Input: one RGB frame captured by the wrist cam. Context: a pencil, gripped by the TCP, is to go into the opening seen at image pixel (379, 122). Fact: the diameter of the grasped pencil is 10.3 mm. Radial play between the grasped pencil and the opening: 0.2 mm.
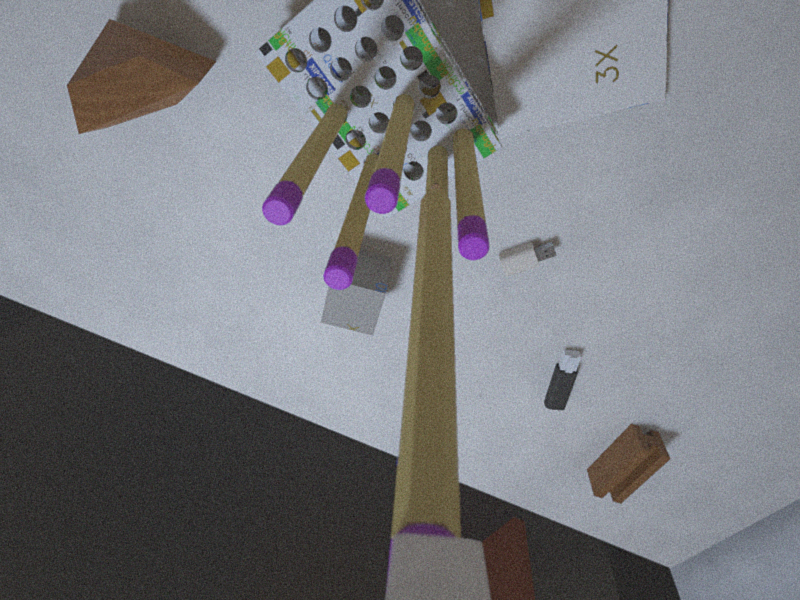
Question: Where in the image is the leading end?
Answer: [436, 184]
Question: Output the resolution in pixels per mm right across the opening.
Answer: 2.0
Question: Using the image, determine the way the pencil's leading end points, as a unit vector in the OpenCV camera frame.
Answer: [0.06, -0.57, 0.82]
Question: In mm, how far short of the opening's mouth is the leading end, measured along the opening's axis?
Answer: 81.2 mm
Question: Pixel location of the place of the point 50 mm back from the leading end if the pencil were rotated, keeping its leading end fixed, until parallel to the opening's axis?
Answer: [434, 253]
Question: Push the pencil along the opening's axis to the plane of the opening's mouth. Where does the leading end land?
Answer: [437, 119]
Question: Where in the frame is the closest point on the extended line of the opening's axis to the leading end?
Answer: [356, 187]
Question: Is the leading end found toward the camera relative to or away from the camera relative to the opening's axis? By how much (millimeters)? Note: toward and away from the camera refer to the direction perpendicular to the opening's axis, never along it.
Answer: toward, 7.6 mm
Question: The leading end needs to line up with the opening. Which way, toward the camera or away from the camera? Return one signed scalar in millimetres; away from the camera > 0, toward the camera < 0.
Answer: 7.6
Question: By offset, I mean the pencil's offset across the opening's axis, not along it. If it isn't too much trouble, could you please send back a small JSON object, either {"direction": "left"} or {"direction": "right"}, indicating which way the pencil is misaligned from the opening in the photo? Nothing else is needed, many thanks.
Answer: {"direction": "right"}
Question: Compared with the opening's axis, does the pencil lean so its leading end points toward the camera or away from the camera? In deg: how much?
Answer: 0°
